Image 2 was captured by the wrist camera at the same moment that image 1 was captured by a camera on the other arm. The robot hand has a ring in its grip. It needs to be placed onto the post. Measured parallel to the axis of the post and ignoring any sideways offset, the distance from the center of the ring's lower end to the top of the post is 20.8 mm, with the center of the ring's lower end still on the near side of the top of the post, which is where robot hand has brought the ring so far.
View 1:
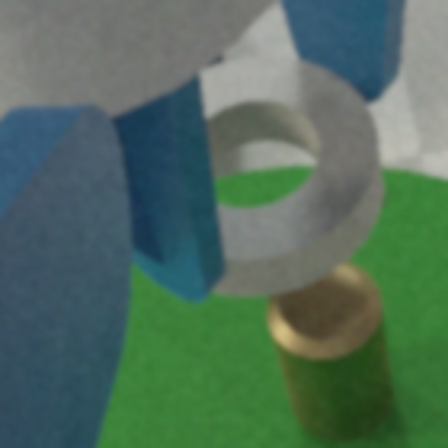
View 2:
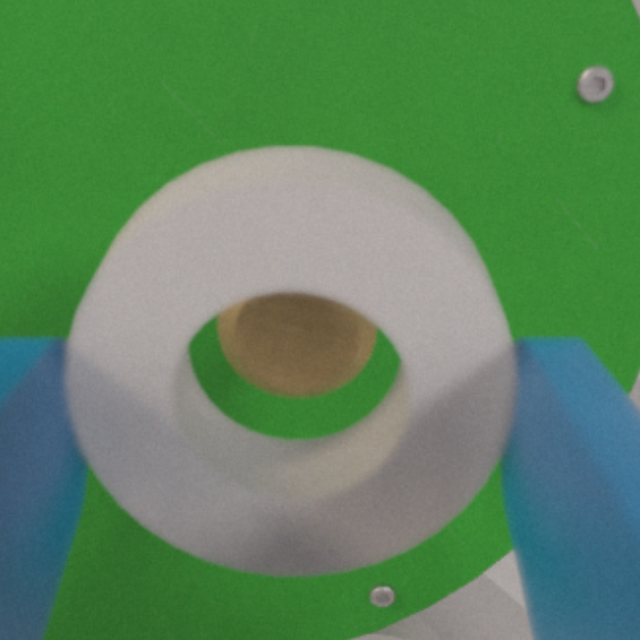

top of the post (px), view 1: [322, 300]
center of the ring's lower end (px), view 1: [261, 192]
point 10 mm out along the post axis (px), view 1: [316, 265]
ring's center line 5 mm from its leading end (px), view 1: [256, 171]
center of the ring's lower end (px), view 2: [295, 349]
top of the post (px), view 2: [296, 337]
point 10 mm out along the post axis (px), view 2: [293, 380]
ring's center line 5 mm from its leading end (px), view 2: [293, 375]
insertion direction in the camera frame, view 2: [0.01, -0.52, 0.86]
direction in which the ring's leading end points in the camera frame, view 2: [0.00, -0.51, 0.86]
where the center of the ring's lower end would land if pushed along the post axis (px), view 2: [302, 259]
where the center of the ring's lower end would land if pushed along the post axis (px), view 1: [279, 270]

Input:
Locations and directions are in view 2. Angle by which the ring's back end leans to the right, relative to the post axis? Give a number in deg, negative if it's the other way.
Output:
0

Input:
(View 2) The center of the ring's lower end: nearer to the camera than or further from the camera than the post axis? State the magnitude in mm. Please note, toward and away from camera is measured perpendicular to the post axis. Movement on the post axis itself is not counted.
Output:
9 mm nearer

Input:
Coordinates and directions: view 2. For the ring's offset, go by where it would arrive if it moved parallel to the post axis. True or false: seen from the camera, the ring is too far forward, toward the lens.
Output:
True

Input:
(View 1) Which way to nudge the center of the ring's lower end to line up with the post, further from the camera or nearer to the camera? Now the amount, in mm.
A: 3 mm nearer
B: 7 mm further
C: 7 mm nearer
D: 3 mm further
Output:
C

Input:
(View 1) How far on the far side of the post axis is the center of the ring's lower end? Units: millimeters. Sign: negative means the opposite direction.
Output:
7
